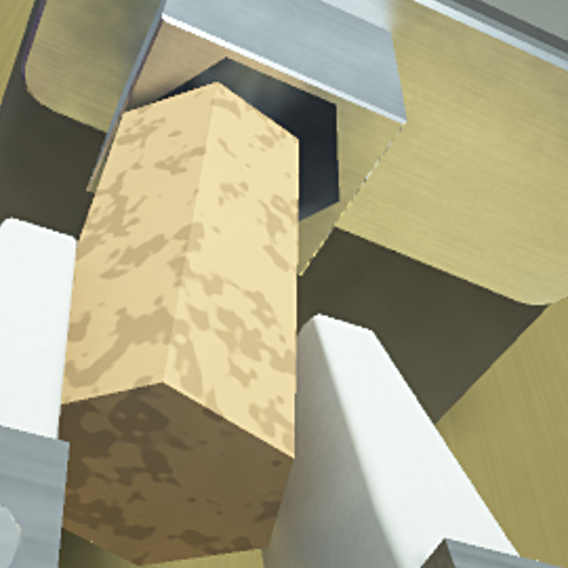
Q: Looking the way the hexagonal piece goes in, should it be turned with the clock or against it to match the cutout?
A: Against it
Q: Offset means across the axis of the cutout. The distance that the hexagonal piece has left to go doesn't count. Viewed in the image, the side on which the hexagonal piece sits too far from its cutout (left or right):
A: Left
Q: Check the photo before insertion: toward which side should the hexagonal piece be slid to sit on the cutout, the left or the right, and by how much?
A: The right, 4 mm
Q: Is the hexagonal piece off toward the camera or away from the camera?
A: away from the camera
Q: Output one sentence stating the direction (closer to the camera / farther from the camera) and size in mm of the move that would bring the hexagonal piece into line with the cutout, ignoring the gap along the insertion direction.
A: Move it 1 mm closer to the camera.
